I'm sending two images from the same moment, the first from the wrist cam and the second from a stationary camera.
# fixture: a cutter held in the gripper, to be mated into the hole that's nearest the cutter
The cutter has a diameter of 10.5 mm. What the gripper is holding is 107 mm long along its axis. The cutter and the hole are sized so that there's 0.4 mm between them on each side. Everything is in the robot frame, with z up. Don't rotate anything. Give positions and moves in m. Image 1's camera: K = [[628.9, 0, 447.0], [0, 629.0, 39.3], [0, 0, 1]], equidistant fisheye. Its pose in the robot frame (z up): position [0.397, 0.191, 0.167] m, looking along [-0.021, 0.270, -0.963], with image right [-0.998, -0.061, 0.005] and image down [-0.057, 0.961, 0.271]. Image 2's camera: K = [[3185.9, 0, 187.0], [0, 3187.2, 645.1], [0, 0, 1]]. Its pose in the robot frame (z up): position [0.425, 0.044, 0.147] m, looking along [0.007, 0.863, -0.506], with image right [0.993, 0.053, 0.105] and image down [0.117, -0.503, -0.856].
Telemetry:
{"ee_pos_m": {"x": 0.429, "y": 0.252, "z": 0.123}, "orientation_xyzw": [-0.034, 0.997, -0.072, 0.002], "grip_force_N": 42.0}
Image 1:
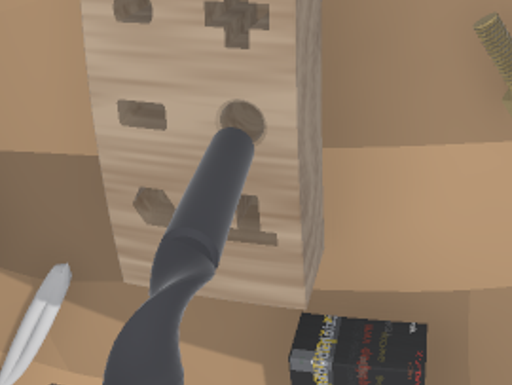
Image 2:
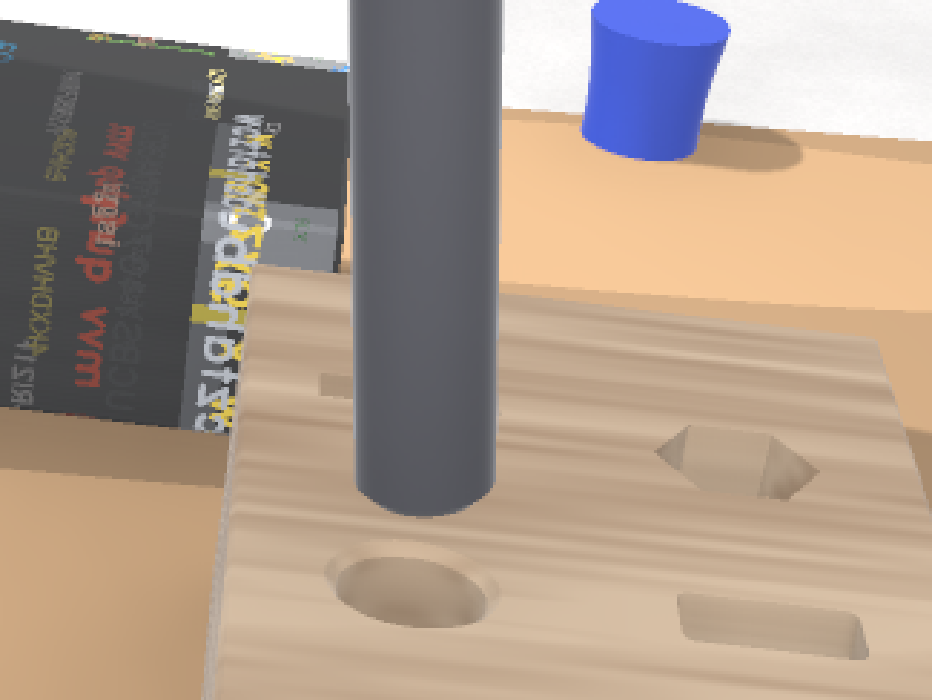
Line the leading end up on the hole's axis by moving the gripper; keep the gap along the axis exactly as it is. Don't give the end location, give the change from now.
{"x": 0.000, "y": -0.003, "z": 0.000}

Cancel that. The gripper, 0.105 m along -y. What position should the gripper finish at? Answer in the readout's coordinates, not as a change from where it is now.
{"x": 0.429, "y": 0.147, "z": 0.123}
